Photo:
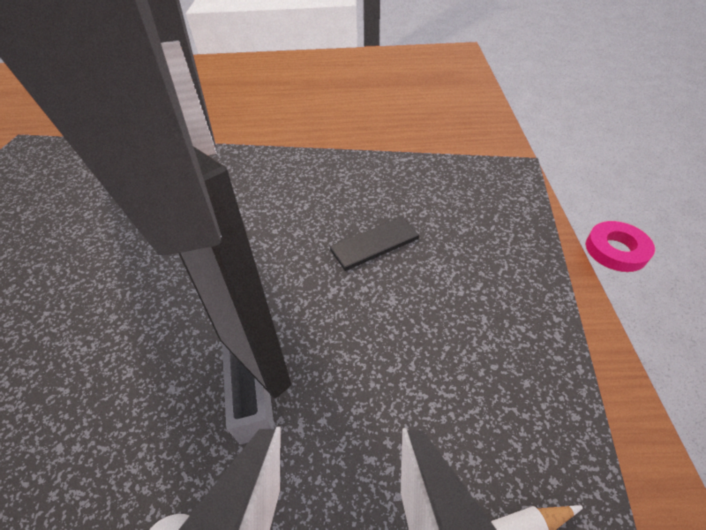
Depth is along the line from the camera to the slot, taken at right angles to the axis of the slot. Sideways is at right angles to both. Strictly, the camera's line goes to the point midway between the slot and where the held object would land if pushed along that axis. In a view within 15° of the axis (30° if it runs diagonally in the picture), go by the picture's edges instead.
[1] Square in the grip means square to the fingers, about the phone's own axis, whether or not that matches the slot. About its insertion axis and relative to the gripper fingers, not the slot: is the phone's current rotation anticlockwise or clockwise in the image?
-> anticlockwise

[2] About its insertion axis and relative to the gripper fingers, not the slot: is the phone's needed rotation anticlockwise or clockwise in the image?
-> clockwise

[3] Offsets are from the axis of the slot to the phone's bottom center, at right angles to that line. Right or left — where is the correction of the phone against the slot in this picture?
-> Left

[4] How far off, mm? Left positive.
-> -7 mm

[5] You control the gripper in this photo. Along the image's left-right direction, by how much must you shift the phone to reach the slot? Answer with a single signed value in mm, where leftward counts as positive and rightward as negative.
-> +7 mm

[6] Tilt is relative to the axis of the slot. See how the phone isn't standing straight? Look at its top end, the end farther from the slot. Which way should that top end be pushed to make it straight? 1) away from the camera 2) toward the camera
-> 2

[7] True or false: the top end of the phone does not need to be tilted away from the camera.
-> True

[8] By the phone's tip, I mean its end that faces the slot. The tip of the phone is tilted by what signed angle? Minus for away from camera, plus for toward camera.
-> +4°

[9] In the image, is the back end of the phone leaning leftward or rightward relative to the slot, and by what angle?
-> Rightward, 2°

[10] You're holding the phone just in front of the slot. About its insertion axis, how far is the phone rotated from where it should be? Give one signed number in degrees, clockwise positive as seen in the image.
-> -31°
